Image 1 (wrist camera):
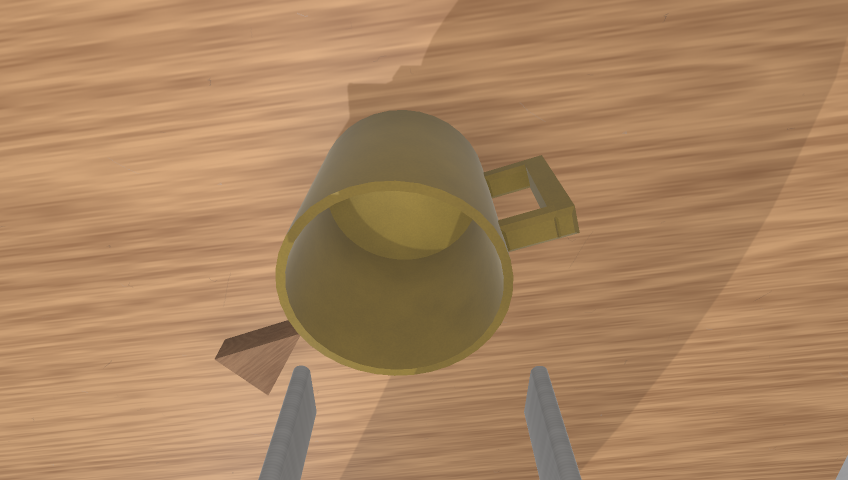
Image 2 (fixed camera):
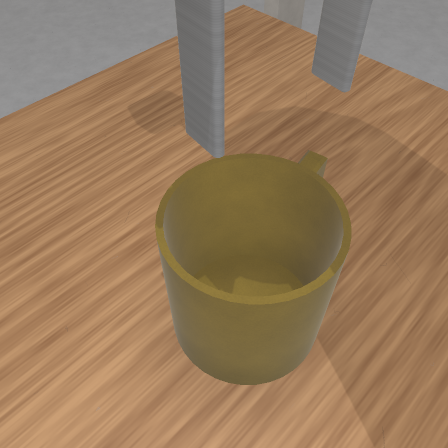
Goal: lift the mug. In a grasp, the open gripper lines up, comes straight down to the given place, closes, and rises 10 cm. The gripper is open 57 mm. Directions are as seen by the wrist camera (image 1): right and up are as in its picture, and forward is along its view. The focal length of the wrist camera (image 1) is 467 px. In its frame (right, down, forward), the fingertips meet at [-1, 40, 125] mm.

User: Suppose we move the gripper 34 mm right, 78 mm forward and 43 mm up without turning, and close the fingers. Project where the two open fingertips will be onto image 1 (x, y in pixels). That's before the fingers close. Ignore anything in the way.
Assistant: [435, 233] and [566, 233]

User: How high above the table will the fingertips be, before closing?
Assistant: 50 mm

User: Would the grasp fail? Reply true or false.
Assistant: false

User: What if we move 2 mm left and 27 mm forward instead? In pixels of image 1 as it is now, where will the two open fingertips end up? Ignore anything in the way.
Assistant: [328, 362] and [503, 362]

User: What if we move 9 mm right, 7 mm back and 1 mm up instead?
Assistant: [343, 395] and [567, 395]

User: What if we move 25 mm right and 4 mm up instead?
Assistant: [407, 375] and [620, 375]
